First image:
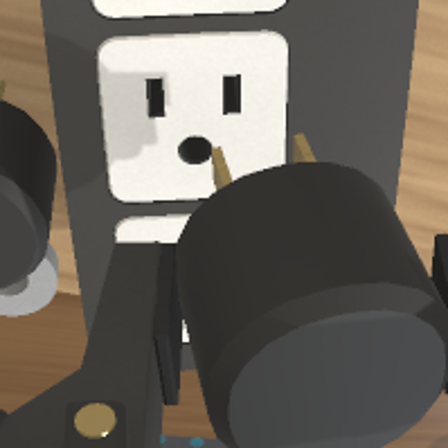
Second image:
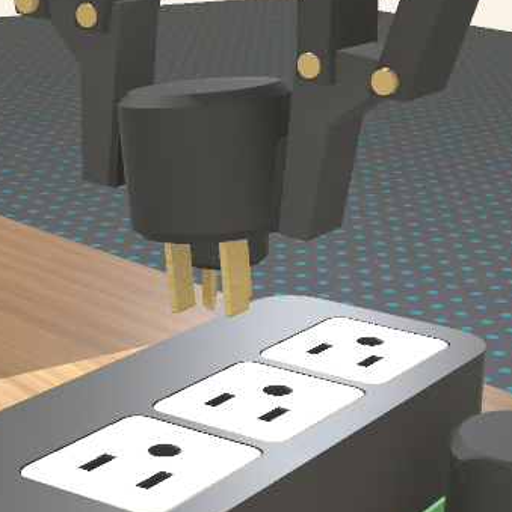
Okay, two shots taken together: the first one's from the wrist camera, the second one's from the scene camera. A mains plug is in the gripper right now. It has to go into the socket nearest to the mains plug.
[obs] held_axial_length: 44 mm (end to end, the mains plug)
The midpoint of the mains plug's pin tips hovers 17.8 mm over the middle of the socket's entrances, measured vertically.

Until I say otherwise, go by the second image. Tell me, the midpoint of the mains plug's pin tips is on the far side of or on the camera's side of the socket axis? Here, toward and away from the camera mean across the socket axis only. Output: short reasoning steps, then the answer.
The second image: leading end at (224, 305), socket at (261, 399)
The first image: leading end at (258, 182), socket at (194, 122)
Let g be the gap along the axis, d the offset away from the second image's camera, and s the offset to the right in the second image
s ≈ -7.7 mm
In the second image it looks 18.4 mm out along the axis: 0.93 g + 0.37 d + 0.01 s = 18.4
In the first image it looks 9.3 mm across the axis (right is positive): 0.54 d - 0.84 s = 9.3
Solving: g = 17.8 mm, d = 5.2 mm
Final answer: far side

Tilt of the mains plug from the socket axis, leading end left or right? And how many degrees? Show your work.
Leading end at (224, 305)
30 mm back along its center line: (211, 156)
If it were straight, that would be at (227, 158)
The difference has a component of 17.1 px left
At about 5.19 px/mm, that's 17.1 / 5.19 = 3.3 mm
Its tail end leans asin(3.3 / 30) = 6° that way, so its leading end points right
Final answer: 6° right

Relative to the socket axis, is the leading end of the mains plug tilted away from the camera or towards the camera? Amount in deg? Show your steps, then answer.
If it were straight, the mains plug would be seen about 72° from end-on
It's seen about 76° from end-on
Its tail end leans 76 - 72 = 4° away from the camera, so its leading end points towards the camera
Final answer: 4° towards

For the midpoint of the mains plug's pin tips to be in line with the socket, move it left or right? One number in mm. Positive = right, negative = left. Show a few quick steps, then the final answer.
Leading end at (224, 305), socket at (261, 399)
Gap along the axis ≈ 17.8 mm
Pushed straight in, it lands at (222, 388)
Its miss has a component of 38.6 px left
Scale that way ≈ 5.02 px/mm
Offset = 38.6 / 5.02 = 7.7 mm
Final answer: +7.7
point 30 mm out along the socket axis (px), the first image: (202, 237)
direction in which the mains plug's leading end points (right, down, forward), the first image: [-0.25, -0.61, 0.75]
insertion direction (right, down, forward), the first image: [-0.12, -0.62, 0.77]
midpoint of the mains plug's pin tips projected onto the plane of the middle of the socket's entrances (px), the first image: (249, 119)

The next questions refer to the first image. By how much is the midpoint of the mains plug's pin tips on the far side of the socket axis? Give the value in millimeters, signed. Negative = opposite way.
+0.7

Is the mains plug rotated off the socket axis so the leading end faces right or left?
left

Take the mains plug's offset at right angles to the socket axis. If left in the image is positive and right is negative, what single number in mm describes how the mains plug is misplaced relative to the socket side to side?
-9.3 mm
